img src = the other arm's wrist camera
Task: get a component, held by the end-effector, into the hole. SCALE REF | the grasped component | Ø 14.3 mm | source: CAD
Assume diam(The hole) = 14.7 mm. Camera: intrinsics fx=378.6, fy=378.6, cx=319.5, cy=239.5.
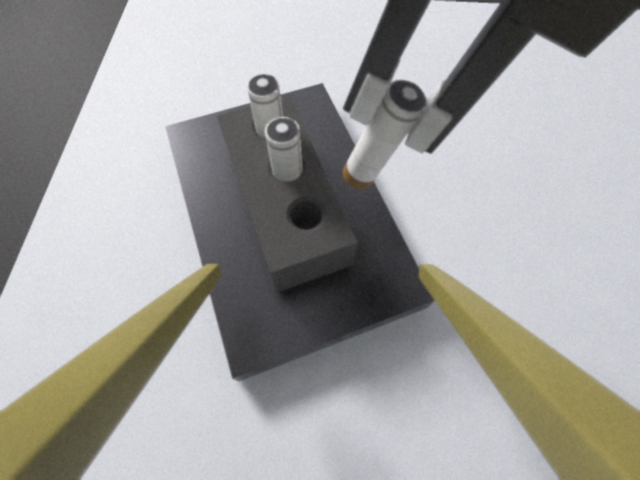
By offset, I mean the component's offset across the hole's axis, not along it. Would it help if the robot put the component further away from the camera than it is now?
No
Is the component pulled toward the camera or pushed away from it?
pushed
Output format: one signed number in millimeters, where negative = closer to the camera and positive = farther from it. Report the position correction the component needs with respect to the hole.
-17
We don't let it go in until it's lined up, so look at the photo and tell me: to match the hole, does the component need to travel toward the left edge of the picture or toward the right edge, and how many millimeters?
Toward the left edge, 22 mm
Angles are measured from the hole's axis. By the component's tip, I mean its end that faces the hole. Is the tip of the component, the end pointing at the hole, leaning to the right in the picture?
No
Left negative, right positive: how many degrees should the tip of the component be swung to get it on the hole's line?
13°
